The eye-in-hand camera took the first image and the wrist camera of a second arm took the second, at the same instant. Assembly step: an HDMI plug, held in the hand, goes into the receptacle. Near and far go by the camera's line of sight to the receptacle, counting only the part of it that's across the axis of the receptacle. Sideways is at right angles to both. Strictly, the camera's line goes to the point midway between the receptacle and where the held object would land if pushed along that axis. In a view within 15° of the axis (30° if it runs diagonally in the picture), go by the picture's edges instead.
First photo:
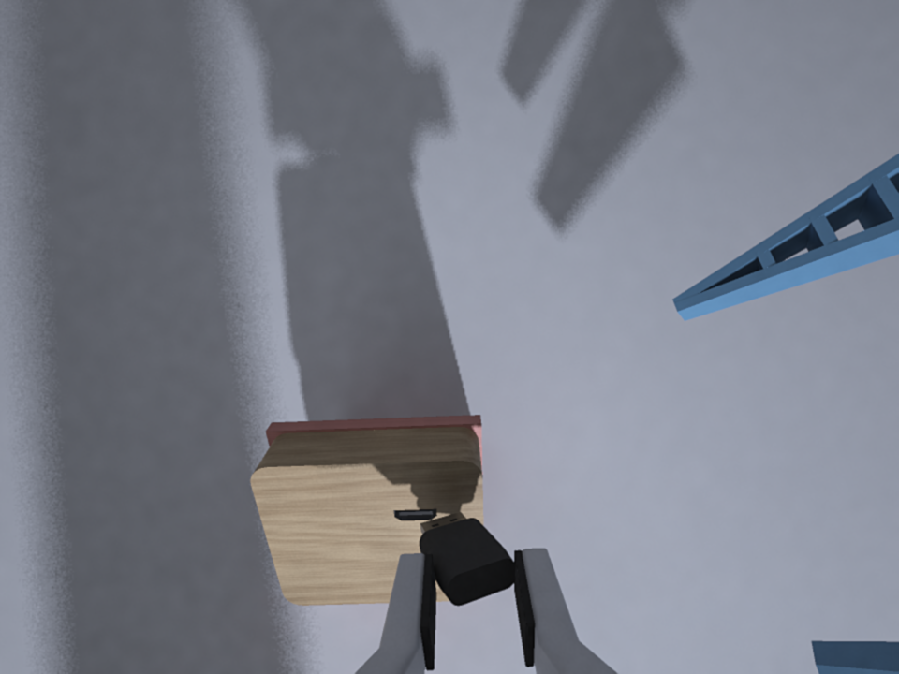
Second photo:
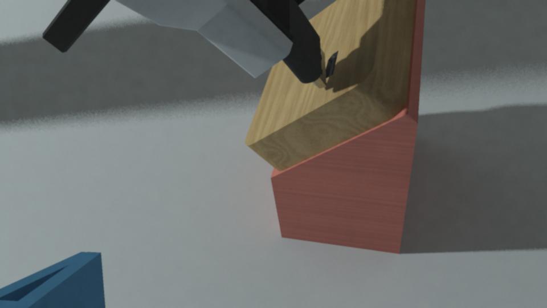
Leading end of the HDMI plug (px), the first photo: (441, 523)
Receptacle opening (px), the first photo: (415, 515)
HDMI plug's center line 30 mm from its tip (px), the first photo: (477, 573)
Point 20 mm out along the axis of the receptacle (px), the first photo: (410, 568)
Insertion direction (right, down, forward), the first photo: [0.00, -0.39, 0.92]
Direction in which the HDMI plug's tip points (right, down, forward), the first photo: [-0.33, -0.01, 0.94]
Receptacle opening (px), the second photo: (330, 65)
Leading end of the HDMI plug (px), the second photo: (320, 71)
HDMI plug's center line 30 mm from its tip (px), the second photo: (283, 23)
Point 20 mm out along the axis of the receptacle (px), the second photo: (294, 28)
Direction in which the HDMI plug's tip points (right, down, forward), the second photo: [0.46, 0.37, 0.81]
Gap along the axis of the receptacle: 0.43 cm
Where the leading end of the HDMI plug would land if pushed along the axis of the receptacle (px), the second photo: (327, 79)
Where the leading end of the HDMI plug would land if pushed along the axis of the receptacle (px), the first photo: (441, 513)

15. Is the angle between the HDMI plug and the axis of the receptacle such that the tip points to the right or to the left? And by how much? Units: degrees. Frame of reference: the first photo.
Left, 18 degrees

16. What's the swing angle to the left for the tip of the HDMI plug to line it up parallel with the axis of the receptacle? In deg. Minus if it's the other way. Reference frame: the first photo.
-18

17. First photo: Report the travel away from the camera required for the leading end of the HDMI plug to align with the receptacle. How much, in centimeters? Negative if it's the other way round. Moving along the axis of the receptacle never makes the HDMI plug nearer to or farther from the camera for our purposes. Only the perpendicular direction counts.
+0.14

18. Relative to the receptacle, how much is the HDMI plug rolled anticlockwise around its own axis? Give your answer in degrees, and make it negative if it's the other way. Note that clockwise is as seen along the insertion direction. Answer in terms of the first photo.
+1

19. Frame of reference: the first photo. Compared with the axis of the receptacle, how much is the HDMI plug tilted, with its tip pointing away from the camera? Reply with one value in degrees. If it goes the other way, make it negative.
+24

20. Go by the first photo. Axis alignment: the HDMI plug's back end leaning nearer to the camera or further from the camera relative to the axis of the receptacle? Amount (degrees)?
Nearer, 24 degrees

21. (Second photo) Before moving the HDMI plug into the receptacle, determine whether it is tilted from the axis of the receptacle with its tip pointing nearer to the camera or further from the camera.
Further

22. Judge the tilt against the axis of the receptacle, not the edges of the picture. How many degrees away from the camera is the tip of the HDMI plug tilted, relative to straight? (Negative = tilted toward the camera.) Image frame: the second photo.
29°
